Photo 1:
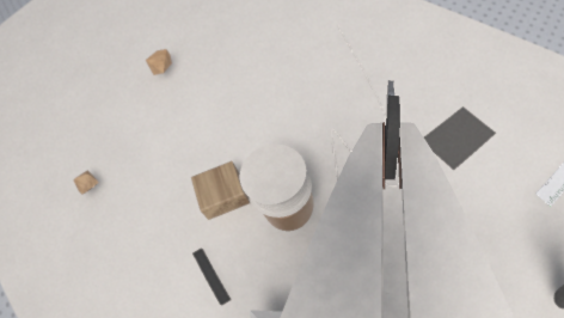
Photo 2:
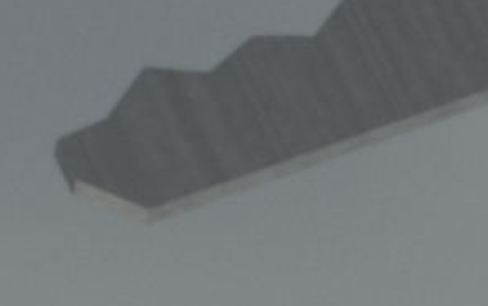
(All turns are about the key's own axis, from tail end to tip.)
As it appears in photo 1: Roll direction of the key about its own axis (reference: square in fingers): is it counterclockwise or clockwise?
clockwise
